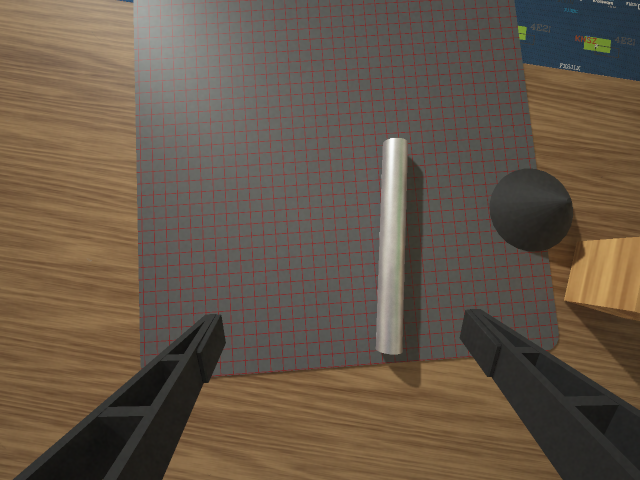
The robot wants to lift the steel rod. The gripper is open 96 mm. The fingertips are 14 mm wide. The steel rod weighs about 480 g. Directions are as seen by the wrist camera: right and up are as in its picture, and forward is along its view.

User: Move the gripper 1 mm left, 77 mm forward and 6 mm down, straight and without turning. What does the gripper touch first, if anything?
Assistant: Nothing
